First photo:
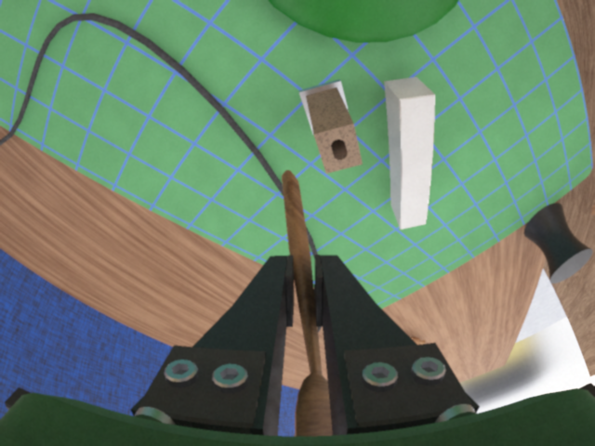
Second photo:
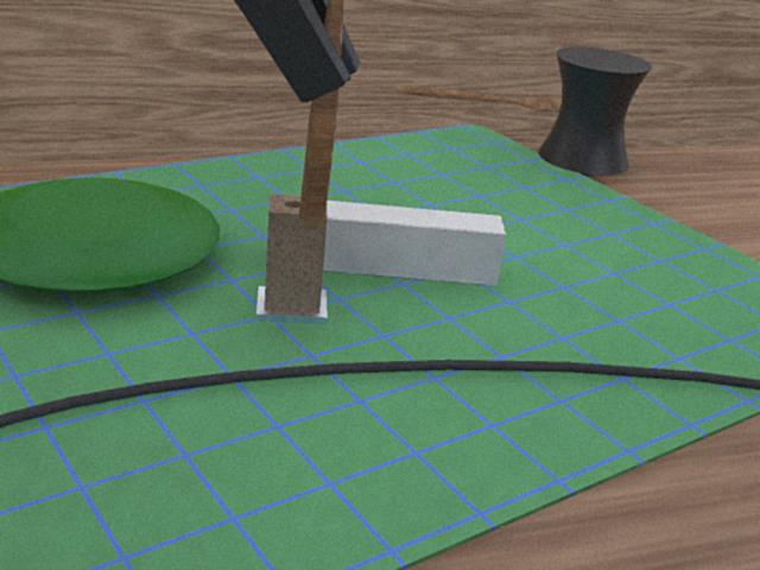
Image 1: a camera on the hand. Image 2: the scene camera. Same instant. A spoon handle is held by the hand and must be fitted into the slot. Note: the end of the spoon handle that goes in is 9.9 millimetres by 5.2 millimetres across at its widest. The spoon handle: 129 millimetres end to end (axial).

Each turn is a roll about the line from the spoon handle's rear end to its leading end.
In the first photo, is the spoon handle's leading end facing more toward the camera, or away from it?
away
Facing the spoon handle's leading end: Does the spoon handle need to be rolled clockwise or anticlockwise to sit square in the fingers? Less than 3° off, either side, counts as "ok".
anticlockwise
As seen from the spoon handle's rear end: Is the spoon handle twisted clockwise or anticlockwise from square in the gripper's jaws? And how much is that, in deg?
anticlockwise, 31.6°
